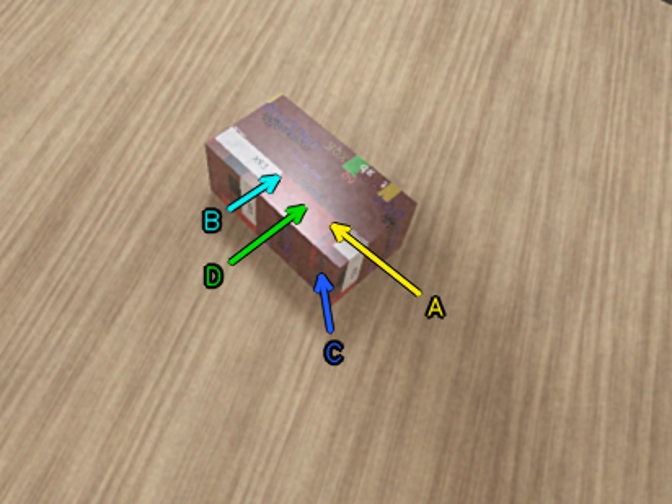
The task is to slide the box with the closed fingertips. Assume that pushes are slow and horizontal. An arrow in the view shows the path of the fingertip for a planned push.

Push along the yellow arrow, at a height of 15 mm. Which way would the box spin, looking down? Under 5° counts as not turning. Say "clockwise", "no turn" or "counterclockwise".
no turn
